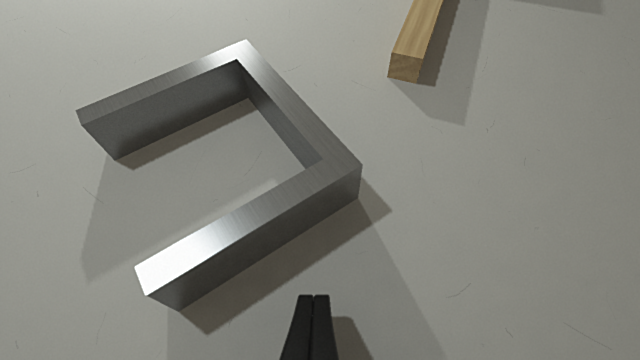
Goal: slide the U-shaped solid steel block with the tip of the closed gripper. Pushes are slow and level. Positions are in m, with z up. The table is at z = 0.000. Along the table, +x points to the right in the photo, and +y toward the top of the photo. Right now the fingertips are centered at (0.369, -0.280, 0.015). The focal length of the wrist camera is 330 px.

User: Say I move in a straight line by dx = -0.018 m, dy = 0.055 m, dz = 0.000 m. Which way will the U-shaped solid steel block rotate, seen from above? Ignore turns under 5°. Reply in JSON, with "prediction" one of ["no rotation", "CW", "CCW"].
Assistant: {"prediction": "no rotation"}

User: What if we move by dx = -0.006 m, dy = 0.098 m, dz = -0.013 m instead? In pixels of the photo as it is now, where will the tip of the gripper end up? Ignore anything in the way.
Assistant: (307, 150)
